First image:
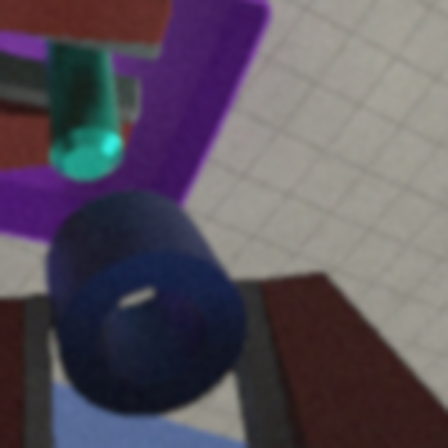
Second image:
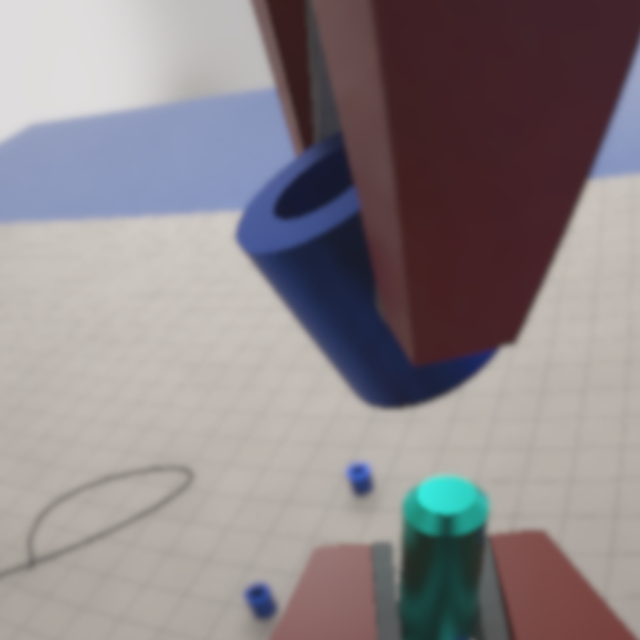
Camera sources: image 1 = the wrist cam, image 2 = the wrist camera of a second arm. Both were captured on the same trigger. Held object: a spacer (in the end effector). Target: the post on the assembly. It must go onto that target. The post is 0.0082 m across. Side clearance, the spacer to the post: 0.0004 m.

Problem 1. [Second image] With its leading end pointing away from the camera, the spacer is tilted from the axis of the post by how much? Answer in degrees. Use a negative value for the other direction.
9

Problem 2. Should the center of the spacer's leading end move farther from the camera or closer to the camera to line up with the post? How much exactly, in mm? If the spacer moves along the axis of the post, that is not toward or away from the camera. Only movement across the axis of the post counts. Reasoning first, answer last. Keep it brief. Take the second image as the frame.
The second image: leading end at (432,338), post at (447,493)
The first image: leading end at (124,264), post at (87,163)
Let g be the gap along the axis, d the offset away from the second image's camera, and s the offset to the right in the second image
s ≈ -1.9 mm
In the second image it looks 13.1 mm out along the axis: 0.73 g + 0.68 d + 0.01 s = 13.1
In the first image it looks 2.9 mm across the axis (right is positive): 0.9 d - 0.44 s = 2.9
Solving: g = 15.8 mm, d = 2.3 mm
Answer: closer, 2.3 mm

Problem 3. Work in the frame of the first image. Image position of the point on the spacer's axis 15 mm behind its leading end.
(148,325)

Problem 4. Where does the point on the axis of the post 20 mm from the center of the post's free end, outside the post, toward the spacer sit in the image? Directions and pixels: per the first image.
(98,305)

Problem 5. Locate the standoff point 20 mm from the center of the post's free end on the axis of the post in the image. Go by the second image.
(456,307)

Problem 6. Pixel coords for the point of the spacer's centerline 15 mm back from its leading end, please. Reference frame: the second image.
(340,205)

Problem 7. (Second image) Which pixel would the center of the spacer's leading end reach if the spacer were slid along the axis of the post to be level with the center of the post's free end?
(427,476)

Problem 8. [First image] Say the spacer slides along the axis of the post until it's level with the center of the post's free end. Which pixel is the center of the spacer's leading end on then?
(113,156)

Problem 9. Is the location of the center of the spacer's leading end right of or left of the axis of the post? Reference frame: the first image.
right
